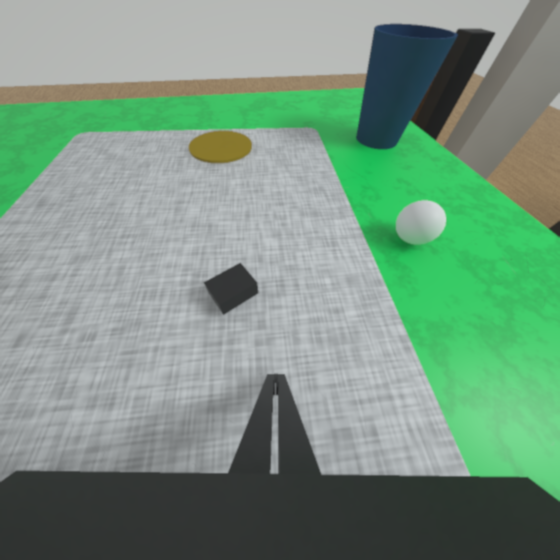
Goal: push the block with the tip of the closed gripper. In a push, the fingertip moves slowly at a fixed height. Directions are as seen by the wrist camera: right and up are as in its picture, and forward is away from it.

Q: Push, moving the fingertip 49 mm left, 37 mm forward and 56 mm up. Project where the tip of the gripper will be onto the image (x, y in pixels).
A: (215, 287)

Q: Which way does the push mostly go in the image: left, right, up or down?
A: up

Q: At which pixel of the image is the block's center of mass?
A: (232, 288)

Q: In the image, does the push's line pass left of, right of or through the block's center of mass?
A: Left of it

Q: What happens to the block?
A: It slides, and turns clockwise by about 55° (seen from above).

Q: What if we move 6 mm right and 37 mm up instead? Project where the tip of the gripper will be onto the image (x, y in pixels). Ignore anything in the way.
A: (284, 319)
